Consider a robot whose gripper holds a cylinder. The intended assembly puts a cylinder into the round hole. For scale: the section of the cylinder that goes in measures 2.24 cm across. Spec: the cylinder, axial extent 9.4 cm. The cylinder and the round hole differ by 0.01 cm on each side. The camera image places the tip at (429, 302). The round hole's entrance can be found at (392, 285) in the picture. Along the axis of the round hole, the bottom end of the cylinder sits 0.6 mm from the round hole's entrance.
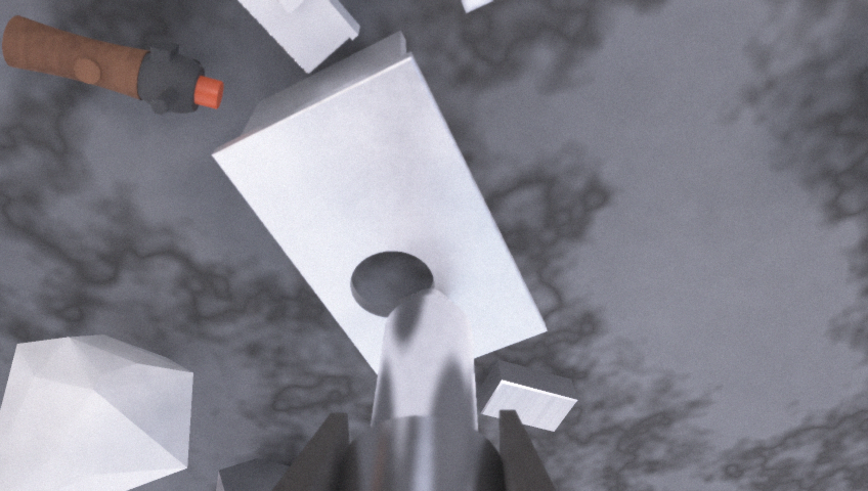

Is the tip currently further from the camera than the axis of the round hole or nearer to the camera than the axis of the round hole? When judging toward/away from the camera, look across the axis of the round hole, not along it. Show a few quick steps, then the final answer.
Tip at (429, 302), round hole at (392, 285)
Gap along the axis ≈ 0.6 mm
Pushed straight in, it lands at (429, 301)
Its miss has a component of 16.8 px further from the camera
Scale that way ≈ 2.9 px/mm
Offset = 16.8 / 2.9 = 5.8 mm
Answer: Further
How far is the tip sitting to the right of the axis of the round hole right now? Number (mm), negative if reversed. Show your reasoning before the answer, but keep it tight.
Tip at (429, 302), round hole at (392, 285)
Gap along the axis ≈ 0.6 mm
Pushed straight in, it lands at (429, 301)
Its miss has a component of 36.5 px to the right
Scale that way ≈ 3.68 px/mm
Offset = 36.5 / 3.68 = 9.9 mm
Answer: 9.9
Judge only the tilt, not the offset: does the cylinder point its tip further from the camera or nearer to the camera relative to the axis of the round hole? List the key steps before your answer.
If it were straight, the cylinder would be seen about 39° from end-on
It's seen about 35° from end-on
Its tail end leans 39 - 35 = 4° nearer to the camera, so its tip points further from the camera
Answer: Further
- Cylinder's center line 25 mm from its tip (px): (426, 363)
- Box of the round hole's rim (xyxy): [350, 251, 434, 317]
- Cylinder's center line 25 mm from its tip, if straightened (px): (433, 368)
